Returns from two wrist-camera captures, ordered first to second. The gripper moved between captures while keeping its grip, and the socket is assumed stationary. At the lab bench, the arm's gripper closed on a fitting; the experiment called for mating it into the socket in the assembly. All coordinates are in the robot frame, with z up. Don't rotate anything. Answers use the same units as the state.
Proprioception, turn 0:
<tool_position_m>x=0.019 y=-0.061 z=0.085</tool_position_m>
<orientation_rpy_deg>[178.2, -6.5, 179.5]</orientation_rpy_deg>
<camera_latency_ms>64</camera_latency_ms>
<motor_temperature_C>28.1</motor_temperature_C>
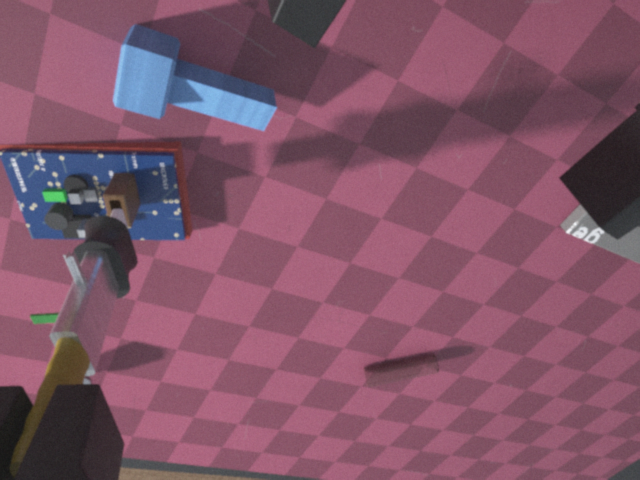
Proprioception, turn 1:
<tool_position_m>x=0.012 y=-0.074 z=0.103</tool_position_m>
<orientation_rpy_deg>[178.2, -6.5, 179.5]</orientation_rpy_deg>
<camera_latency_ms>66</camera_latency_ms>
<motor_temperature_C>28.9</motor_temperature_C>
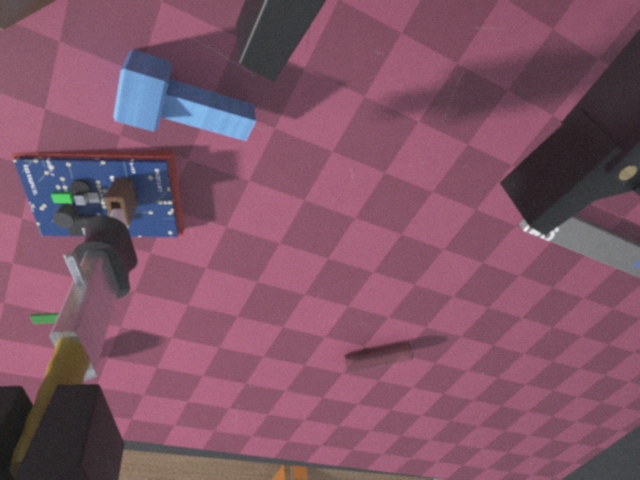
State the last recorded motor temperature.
28.9 C

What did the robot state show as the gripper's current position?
x=0.012 y=-0.074 z=0.103
